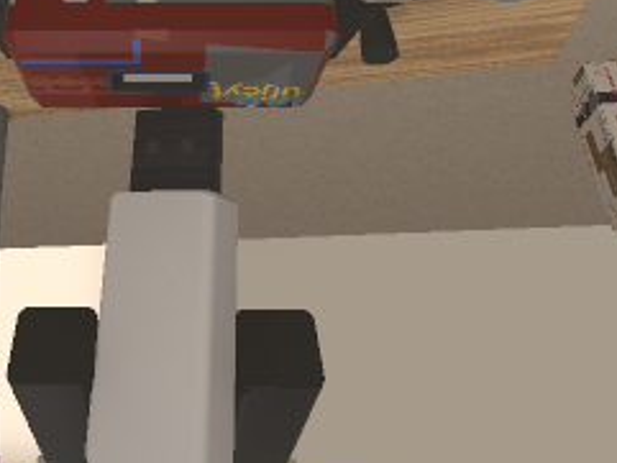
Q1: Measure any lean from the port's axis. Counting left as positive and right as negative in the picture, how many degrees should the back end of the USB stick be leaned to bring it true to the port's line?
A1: -4°
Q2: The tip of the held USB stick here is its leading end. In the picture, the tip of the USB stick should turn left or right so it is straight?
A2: left
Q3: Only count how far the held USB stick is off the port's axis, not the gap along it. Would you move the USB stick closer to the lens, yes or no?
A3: Yes
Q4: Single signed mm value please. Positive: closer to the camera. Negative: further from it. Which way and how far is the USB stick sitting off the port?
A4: -4
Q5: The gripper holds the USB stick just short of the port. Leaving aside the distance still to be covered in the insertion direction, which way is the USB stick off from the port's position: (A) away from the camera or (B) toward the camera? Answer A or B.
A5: A
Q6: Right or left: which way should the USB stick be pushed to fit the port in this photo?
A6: It should be pushed to the left.
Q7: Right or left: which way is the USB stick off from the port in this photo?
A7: It's off to the right.
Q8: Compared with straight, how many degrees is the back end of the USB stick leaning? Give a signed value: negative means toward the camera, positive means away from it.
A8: +8°
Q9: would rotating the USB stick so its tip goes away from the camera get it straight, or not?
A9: yes
